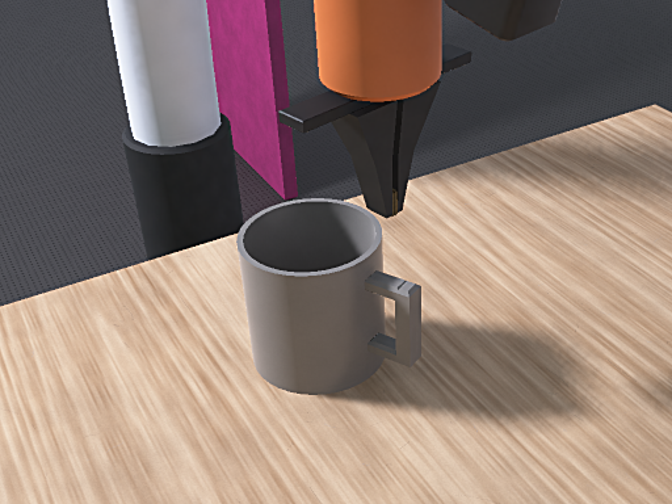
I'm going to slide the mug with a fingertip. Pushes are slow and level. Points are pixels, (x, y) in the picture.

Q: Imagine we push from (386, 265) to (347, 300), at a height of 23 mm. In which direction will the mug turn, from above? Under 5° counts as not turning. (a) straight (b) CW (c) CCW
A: a
